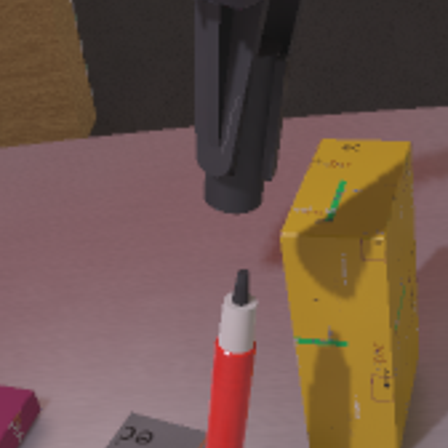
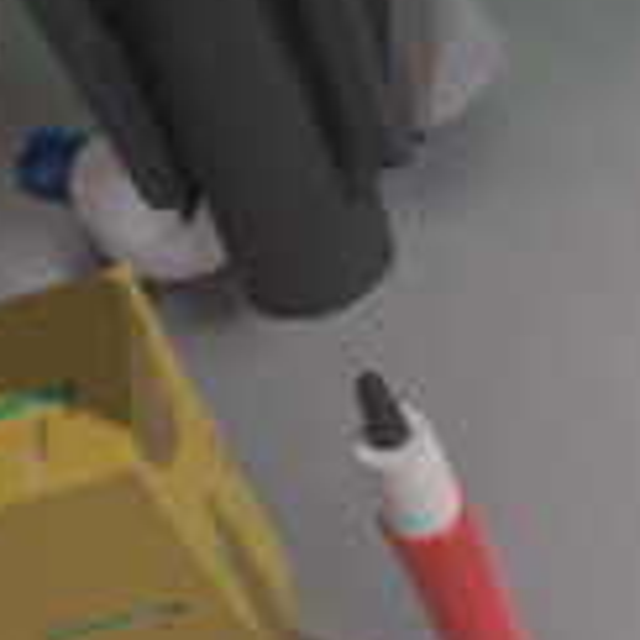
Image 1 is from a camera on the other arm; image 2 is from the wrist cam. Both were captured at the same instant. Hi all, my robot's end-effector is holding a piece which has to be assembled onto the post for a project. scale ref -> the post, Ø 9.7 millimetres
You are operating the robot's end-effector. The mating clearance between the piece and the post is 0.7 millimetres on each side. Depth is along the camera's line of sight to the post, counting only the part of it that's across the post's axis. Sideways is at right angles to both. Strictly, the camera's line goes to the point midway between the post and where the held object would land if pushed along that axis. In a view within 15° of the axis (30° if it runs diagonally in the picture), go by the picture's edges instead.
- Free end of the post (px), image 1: (243, 271)
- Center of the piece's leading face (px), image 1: (232, 198)
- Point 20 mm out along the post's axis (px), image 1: (251, 204)
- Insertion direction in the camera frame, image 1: [-0.15, 0.81, 0.57]
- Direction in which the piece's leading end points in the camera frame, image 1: [-0.15, 0.78, 0.60]
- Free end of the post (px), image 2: (367, 381)
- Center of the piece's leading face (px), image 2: (318, 266)
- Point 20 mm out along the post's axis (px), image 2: (310, 244)
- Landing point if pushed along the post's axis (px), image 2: (379, 411)
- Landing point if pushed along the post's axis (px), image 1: (225, 269)

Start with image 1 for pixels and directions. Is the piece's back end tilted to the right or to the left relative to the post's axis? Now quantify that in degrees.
0°

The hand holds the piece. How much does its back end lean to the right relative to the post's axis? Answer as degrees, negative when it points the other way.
0

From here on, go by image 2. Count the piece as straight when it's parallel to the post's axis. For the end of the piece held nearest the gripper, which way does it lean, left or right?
right

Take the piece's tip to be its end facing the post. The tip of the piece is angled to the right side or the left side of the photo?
It is angled to the left side.
